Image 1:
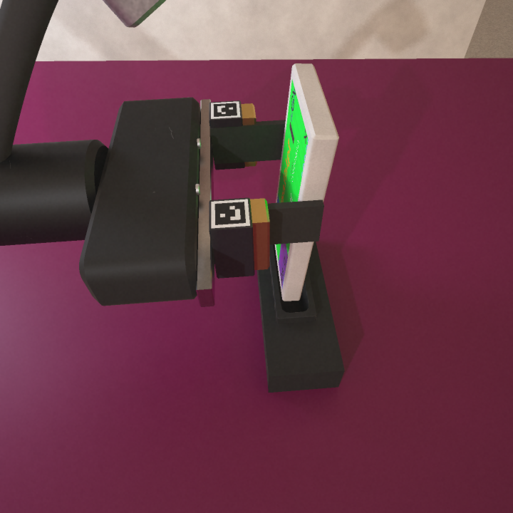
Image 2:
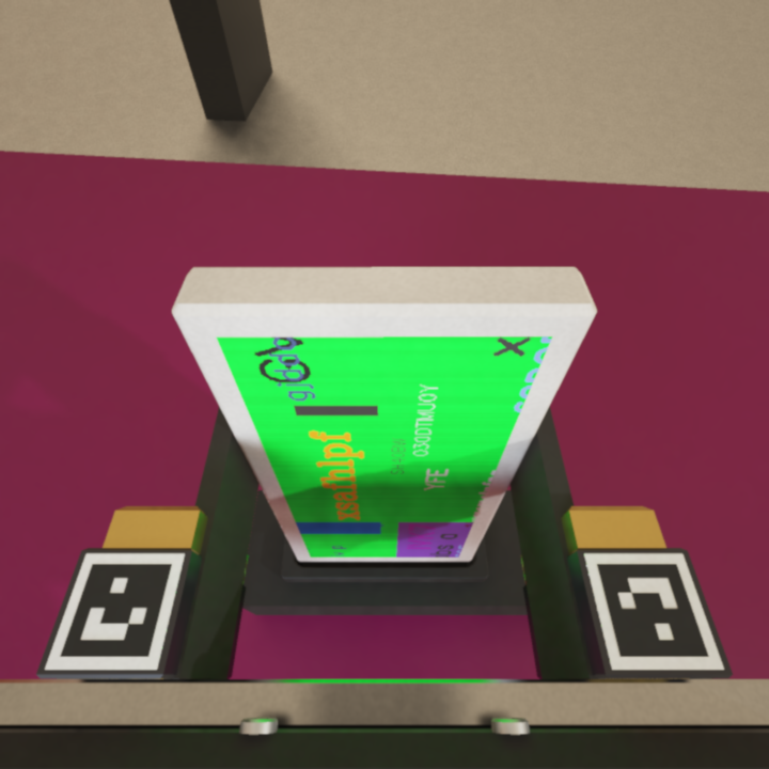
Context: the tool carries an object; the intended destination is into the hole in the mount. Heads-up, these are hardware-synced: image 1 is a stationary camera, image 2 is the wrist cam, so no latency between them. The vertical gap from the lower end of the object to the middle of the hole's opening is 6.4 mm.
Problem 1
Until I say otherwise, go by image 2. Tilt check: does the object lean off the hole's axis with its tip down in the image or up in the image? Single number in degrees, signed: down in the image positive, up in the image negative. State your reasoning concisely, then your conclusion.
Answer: Tip at (384, 546)
50 mm back along its center line: (384, 479)
If it were straight, that would be at (384, 492)
The difference has a component of 13.2 px up in the image
At about 3.86 px/mm, that's 13.2 / 3.86 = 3.4 mm
Its top leans asin(3.4 / 50) = 4° that way, so its tip points down in the image
So: 4

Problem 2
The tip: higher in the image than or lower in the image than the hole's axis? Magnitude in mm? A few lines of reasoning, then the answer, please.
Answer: Tip at (384, 546), hole at (384, 543)
Gap along the axis ≈ 6.4 mm
Pushed straight in, it lands at (384, 551)
Its miss has a component of 8.4 px down in the image
Scale that way ≈ 2.91 px/mm
Offset = 8.4 / 2.91 = 2.9 mm
So: 2.9 mm lower

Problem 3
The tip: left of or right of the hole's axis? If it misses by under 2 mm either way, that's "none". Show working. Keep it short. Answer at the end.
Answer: Tip at (384, 546), hole at (384, 543)
Gap along the axis ≈ 6.4 mm
Pushed straight in, it lands at (384, 551)
Its miss has a component of 0.1 px left
Scale that way ≈ 2.84 px/mm
Offset = 0.1 / 2.84 = 0.0 mm
So: none

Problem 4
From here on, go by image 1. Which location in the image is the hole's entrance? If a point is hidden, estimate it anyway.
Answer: (289, 268)

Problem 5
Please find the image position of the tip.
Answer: (285, 262)

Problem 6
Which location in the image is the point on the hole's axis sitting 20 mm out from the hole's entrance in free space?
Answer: (290, 248)

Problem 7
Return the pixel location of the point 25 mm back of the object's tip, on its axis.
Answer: (289, 235)

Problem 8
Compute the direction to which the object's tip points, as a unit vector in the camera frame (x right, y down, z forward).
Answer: [-0.05, 0.64, 0.77]

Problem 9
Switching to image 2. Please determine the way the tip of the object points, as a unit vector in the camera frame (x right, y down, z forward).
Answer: [0.00, 0.61, 0.79]

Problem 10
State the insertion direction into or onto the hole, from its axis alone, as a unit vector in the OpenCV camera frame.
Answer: [0.00, 0.55, 0.83]

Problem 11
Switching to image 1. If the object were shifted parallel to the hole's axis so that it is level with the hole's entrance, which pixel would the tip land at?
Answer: (284, 268)
